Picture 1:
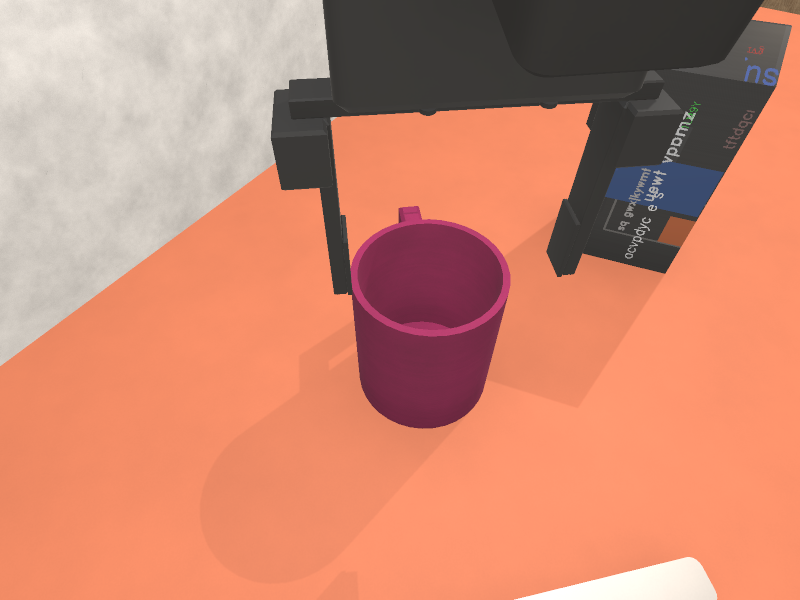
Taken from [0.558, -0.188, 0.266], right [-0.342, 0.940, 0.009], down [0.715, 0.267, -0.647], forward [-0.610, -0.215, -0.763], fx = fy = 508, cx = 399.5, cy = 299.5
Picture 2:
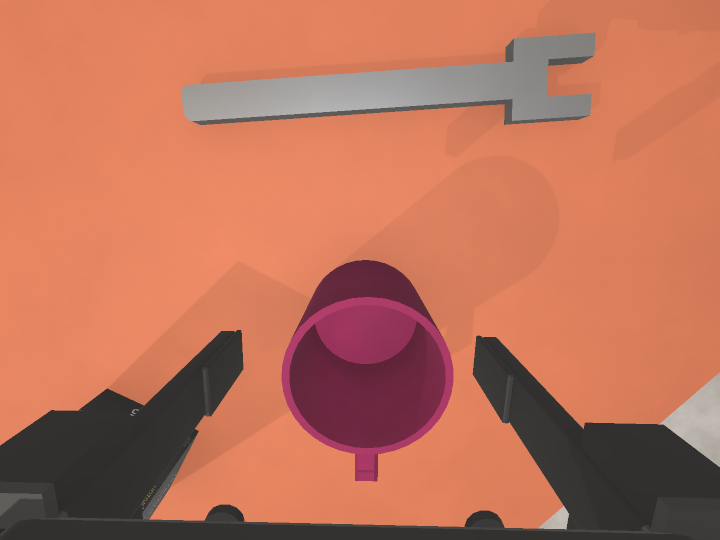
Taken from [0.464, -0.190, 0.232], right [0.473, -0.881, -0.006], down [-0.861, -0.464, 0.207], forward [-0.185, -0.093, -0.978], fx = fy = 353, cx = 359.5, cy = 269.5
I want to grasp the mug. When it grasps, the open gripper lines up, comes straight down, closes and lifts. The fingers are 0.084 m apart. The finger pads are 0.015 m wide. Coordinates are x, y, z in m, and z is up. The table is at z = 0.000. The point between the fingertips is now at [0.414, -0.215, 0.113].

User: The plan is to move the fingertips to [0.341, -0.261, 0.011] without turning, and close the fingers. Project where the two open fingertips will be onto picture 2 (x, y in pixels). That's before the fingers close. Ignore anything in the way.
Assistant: [308, 401] and [428, 404]

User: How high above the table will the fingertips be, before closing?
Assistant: 0.011 m

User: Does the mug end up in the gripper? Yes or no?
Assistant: Yes
